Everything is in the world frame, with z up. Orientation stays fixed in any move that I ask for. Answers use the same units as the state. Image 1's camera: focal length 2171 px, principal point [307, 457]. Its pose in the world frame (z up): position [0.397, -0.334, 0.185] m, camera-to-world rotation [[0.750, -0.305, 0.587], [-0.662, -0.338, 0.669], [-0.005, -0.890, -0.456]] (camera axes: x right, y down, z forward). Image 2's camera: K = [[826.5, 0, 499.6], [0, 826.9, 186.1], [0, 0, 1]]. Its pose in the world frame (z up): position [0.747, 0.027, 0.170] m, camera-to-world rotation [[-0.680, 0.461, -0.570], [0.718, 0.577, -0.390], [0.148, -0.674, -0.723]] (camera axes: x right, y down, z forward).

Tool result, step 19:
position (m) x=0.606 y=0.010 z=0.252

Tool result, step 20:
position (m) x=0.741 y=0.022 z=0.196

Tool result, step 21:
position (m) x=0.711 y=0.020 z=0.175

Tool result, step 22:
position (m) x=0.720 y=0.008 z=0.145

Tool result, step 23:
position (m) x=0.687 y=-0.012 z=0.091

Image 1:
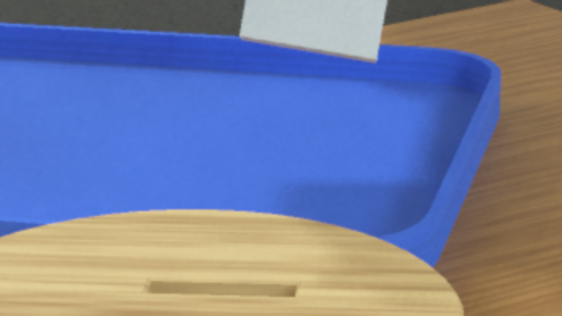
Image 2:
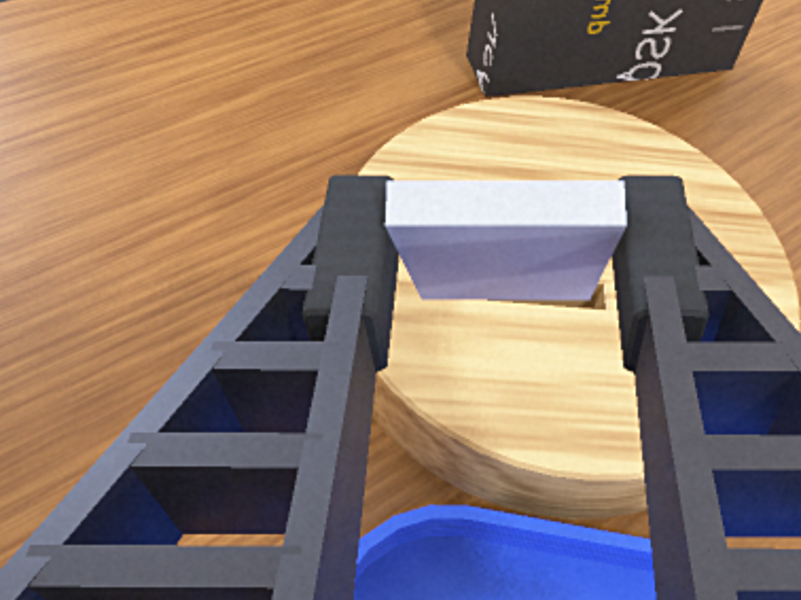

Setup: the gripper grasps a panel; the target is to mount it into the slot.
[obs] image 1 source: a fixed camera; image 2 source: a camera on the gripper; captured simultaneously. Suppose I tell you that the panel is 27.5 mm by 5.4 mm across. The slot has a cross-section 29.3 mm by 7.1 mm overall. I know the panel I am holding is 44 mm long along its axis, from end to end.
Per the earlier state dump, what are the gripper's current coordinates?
x=0.687 y=-0.012 z=0.091

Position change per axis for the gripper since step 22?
x=-0.033 y=-0.020 z=-0.054

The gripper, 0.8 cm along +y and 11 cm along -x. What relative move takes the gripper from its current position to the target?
x=-0.110 y=0.008 z=0.000

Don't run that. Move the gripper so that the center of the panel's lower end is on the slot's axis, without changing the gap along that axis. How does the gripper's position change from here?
x=-0.031 y=-0.009 z=0.000
